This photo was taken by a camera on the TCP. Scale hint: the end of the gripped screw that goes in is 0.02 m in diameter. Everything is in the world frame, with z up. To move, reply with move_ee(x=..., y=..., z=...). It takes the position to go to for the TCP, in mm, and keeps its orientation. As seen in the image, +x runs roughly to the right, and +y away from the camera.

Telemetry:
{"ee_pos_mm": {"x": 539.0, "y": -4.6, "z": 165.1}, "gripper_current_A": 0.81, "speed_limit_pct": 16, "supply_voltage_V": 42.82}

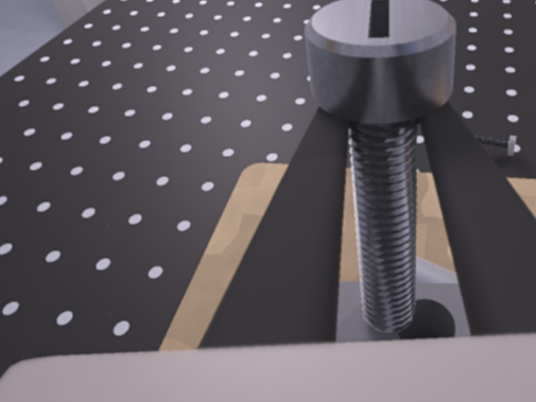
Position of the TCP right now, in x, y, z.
{"x": 539.0, "y": -4.6, "z": 165.1}
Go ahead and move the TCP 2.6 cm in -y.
move_ee(x=539.0, y=-30.6, z=165.1)
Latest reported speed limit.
16%
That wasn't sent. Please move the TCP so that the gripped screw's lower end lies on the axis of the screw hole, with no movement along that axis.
move_ee(x=552.5, y=-9.3, z=165.1)
